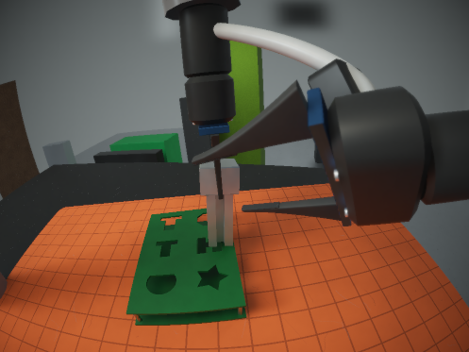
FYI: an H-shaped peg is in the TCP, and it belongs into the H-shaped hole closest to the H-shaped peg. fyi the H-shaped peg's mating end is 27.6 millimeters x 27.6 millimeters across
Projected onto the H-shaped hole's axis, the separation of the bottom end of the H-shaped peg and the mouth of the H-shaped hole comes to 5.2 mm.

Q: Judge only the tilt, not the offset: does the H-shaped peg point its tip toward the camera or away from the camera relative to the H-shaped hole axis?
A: Toward
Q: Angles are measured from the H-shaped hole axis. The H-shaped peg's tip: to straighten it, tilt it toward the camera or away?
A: Away, by 8°.
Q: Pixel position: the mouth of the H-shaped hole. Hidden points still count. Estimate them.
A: [209, 243]
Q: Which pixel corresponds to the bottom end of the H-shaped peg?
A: [220, 239]
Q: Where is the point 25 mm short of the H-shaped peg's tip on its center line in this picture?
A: [219, 221]
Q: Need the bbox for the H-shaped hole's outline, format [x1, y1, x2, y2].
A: [197, 235, 221, 253]
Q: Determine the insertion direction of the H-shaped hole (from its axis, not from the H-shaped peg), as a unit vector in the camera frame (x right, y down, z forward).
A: [0.06, 0.86, 0.51]
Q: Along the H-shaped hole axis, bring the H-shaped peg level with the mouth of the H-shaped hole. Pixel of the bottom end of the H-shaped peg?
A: [220, 242]
